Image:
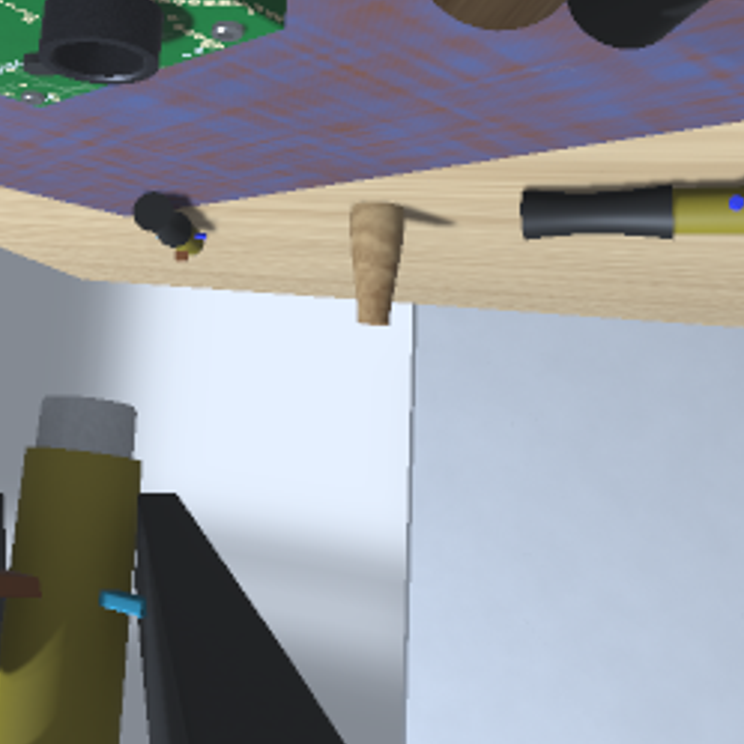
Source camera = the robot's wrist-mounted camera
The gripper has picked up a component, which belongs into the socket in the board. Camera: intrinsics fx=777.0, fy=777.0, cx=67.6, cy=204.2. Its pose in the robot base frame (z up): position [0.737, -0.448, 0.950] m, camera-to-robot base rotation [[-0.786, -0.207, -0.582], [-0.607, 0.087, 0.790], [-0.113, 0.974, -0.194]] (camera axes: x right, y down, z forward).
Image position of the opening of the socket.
(98,62)
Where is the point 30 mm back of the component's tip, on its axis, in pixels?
(60,672)
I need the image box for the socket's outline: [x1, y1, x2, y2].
[51, 43, 144, 79]
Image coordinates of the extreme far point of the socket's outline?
(97,79)
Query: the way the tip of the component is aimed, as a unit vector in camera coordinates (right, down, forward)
[0.12, -0.93, 0.35]
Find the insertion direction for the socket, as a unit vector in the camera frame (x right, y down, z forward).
[0.11, -0.97, 0.19]
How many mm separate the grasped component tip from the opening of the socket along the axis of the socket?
45.3 mm
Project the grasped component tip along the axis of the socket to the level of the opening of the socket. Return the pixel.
(124,68)
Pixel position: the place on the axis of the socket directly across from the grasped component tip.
(60,400)
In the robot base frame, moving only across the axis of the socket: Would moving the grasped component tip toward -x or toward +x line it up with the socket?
+x
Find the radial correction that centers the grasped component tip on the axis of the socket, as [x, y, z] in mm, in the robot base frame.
[3.6, 1.4, 0.0]
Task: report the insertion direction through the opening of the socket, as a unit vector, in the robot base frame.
[0.00, 0.00, -1.00]
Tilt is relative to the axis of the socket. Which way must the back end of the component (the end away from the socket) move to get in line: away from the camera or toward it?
Away from the camera
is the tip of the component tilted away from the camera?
yes
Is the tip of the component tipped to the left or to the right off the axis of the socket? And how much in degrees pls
0°
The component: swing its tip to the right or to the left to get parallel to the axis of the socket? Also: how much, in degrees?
0°
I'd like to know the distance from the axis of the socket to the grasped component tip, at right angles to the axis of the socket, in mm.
3.9 mm
